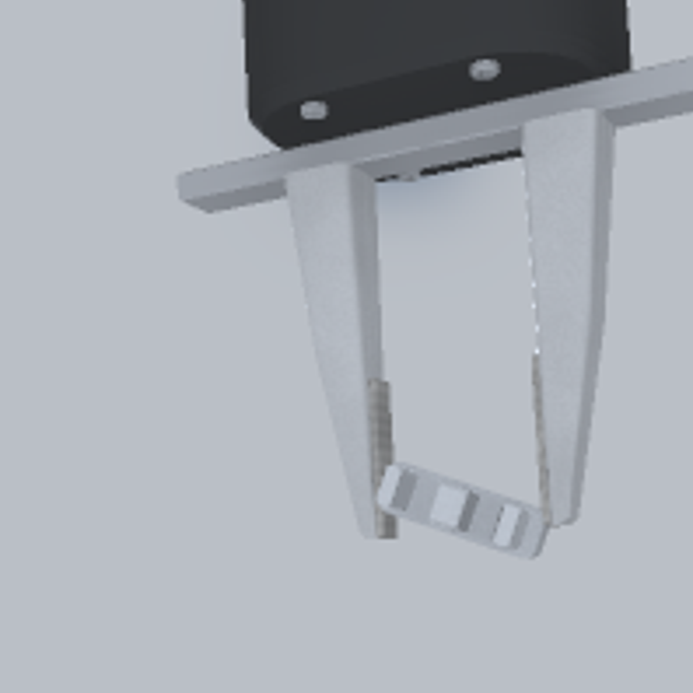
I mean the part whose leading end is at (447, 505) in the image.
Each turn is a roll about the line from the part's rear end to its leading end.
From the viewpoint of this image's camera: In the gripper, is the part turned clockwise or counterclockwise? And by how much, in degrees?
Clockwise, 23°
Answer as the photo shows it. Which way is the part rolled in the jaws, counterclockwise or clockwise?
Clockwise
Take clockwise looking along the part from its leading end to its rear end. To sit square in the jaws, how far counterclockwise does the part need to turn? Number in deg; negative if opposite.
23
